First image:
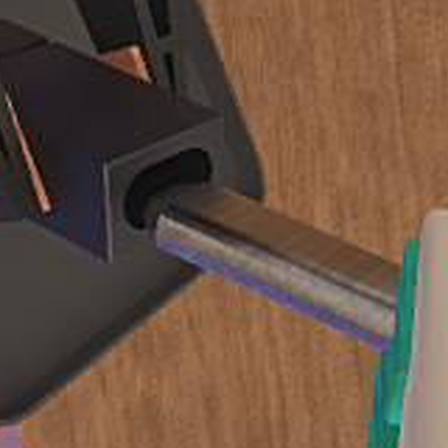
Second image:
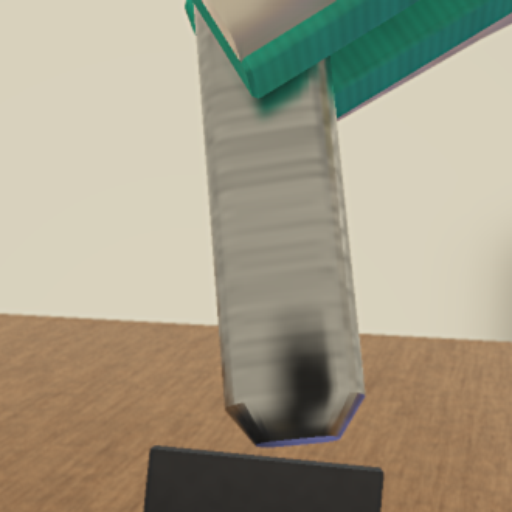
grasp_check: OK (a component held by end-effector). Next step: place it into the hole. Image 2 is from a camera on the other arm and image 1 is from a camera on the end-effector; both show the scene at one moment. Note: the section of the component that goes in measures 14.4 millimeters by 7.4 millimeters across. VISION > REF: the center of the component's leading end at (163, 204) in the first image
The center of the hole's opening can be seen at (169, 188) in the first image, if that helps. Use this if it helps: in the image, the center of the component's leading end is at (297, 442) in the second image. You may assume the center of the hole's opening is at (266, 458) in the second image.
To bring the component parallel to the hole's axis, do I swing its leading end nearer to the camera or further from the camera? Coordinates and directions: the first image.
Further

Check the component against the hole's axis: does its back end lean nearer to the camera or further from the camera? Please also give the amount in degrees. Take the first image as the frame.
12 degrees further

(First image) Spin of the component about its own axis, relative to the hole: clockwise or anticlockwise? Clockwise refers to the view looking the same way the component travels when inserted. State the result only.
Clockwise

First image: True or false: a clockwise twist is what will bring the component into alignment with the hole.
False

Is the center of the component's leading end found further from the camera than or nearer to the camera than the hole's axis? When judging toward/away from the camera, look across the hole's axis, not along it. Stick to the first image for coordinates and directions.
Nearer

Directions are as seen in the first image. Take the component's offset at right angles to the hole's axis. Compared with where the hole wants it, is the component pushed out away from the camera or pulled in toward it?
Pulled in
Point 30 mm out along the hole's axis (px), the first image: (334, 268)
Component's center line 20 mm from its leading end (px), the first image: (287, 259)
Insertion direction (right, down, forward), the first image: [-0.80, -0.37, 0.47]
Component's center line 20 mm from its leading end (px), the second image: (280, 254)
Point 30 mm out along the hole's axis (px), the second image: (293, 168)
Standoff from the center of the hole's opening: 2.0 mm
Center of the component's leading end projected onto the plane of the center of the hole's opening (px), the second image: (296, 461)
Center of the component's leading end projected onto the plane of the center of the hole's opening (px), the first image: (152, 199)

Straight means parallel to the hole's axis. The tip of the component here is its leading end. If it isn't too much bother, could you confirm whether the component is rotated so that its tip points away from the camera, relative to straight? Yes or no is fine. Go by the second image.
No

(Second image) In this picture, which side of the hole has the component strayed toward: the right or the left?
It has strayed toward the right.

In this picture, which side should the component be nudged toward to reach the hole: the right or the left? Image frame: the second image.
It should be nudged toward the left.

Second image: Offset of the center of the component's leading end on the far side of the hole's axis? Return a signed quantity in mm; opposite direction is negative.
0.6
